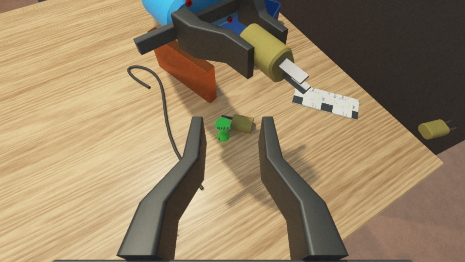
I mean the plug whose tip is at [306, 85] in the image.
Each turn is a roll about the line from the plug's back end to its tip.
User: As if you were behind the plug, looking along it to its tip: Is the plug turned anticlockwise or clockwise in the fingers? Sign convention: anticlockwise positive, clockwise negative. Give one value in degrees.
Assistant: -25
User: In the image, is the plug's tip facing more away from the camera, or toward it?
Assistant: Toward
